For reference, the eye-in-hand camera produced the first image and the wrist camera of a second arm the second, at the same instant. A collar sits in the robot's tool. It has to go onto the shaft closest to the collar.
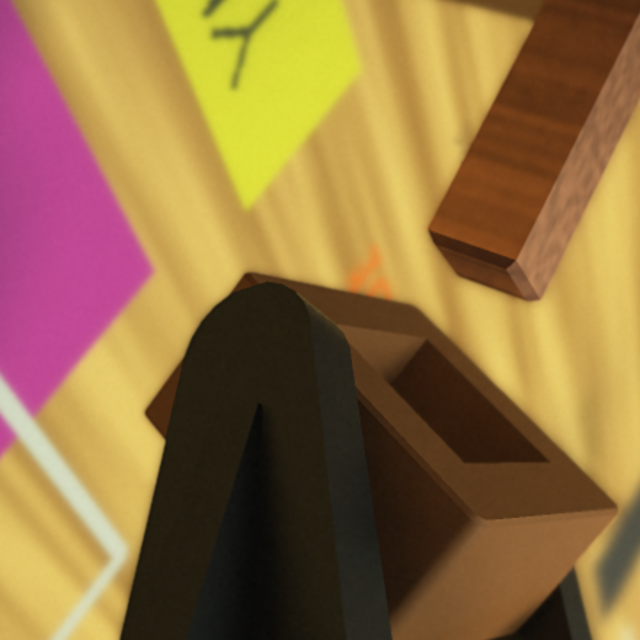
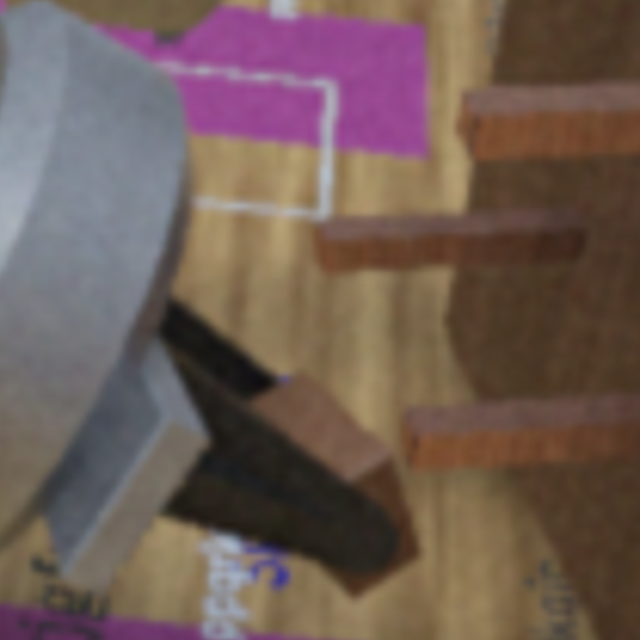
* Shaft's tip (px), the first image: (480, 273)
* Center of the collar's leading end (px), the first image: (443, 394)
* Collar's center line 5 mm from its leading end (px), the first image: (398, 451)
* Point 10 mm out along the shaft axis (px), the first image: (410, 413)
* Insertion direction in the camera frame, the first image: [0.45, -0.87, 0.20]
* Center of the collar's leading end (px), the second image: (362, 462)
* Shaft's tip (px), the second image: (405, 439)
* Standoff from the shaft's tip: 7.4 mm
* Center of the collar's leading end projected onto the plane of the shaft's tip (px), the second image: (413, 459)
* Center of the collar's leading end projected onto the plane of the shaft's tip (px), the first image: (493, 296)
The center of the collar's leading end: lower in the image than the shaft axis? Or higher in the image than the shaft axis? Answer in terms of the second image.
Lower
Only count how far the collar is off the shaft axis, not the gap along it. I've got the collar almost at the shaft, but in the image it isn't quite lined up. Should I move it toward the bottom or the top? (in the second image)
top
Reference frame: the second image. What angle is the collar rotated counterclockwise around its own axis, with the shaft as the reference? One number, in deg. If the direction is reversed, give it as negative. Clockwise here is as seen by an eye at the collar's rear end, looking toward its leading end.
-1
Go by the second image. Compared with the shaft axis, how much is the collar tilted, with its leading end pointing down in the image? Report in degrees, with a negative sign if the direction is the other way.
-29
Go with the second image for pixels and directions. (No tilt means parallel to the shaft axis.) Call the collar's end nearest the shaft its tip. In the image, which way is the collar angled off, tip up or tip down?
Tip up
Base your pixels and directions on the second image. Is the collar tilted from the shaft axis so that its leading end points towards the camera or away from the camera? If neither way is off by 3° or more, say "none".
none
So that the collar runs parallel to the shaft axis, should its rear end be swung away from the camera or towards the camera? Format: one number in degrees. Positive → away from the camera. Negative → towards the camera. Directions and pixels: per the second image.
1
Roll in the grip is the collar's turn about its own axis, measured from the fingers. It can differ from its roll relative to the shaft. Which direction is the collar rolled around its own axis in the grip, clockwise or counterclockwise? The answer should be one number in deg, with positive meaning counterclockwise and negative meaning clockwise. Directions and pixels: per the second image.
-16
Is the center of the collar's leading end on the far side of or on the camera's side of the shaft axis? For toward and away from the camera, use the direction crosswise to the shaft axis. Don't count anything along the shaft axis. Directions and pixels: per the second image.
Camera's side
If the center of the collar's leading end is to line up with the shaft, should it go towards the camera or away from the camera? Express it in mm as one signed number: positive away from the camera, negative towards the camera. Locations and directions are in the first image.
-3.8
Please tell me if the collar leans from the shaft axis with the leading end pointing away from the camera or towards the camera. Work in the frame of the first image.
Towards
